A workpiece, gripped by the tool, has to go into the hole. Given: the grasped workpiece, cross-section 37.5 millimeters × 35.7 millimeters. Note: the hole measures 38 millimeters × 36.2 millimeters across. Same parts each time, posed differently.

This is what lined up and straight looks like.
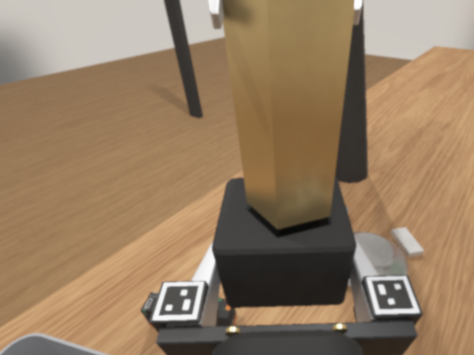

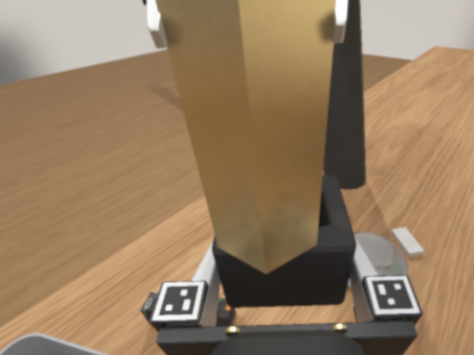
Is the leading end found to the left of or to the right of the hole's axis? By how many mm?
10.3 mm left
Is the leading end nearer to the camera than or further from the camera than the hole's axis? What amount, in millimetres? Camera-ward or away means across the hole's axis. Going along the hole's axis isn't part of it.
21.2 mm nearer
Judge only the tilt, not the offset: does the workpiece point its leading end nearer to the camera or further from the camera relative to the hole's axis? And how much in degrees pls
0 deg
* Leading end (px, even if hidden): [267, 237]

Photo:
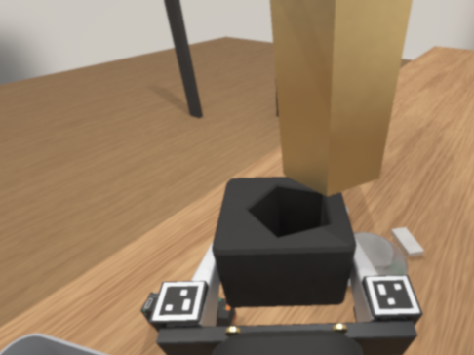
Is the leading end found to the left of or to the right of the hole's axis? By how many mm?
16.4 mm right
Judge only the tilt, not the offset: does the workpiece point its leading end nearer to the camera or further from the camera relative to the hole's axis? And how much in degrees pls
0 deg
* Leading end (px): [330, 171]

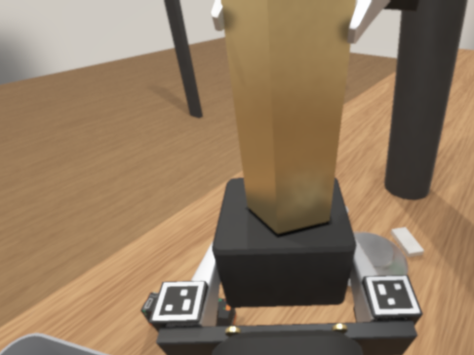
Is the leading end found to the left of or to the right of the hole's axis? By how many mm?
0.1 mm left
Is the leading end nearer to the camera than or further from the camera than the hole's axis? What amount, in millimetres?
0.1 mm nearer
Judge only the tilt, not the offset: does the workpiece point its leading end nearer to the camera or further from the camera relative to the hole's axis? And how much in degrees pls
0 deg
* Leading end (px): [290, 207]

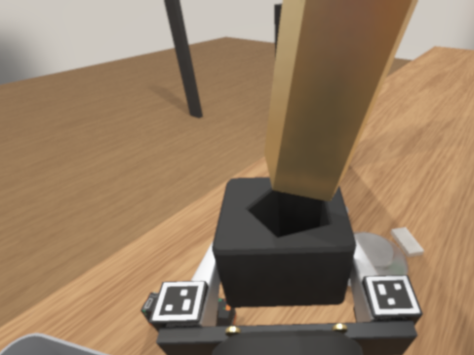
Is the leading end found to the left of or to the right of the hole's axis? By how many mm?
5.6 mm right
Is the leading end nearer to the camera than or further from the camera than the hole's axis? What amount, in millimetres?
4.5 mm further
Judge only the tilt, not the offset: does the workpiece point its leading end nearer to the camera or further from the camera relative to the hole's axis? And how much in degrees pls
8 deg further
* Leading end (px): [304, 172]
